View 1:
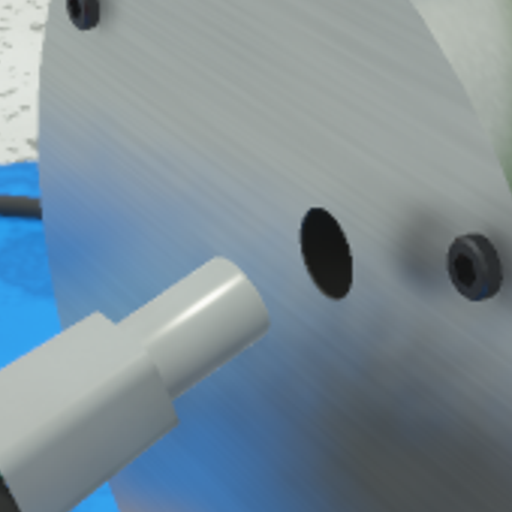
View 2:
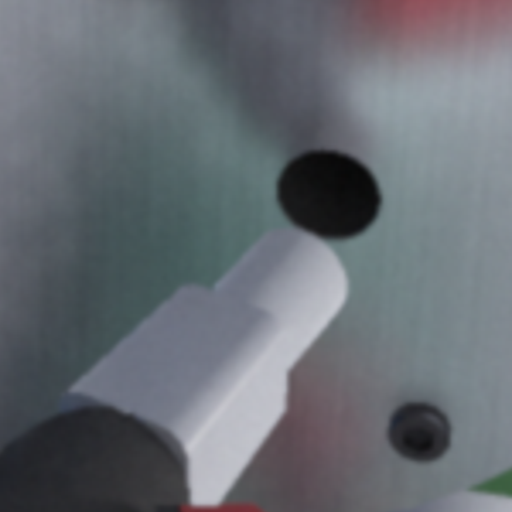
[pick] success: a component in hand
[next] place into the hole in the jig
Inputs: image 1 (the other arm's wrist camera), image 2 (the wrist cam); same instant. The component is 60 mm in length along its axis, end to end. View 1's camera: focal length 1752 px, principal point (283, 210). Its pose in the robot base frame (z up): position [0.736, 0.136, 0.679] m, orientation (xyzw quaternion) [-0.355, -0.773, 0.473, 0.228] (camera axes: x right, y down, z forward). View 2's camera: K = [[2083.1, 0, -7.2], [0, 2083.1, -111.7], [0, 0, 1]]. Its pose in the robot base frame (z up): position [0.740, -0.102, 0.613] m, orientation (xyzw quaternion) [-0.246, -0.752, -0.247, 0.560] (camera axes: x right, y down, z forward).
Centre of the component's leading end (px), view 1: (242, 294)
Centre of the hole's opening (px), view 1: (325, 253)
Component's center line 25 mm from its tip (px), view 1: (25, 446)
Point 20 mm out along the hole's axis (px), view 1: (145, 305)
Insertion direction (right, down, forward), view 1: [0.85, -0.23, 0.48]
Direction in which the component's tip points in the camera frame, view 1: [0.77, -0.53, 0.36]
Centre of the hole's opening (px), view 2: (328, 195)
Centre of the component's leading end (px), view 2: (301, 271)
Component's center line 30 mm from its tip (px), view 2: (117, 479)
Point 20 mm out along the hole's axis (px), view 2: (297, 322)
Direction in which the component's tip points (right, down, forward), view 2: [0.57, -0.39, 0.73]
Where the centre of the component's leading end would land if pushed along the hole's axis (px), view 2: (317, 207)
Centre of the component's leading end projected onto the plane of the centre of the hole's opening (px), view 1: (333, 267)

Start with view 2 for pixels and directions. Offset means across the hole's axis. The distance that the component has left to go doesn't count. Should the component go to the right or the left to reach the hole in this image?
The right

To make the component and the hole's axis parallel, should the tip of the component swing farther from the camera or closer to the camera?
Farther

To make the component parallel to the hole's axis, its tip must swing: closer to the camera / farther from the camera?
Farther

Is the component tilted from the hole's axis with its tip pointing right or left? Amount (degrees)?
Right, 18.2°

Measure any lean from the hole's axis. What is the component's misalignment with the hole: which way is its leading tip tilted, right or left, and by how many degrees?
Right, 18.2 degrees

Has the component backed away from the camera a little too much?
Yes

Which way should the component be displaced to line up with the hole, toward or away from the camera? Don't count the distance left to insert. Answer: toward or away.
toward

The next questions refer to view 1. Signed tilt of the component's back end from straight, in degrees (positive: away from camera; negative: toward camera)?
+7.7°

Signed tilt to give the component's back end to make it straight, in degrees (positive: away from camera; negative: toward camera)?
-7.7°
